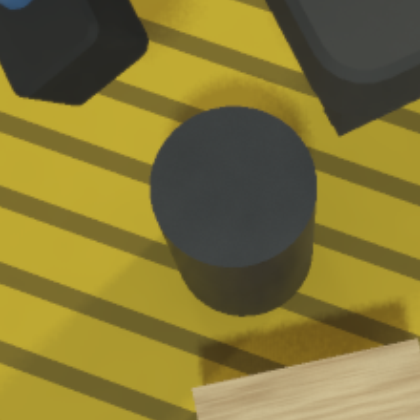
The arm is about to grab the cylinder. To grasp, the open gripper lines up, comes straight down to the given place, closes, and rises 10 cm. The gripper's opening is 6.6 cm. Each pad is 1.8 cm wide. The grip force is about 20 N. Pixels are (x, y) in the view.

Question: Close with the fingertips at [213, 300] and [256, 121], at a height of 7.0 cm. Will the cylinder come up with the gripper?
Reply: Yes.
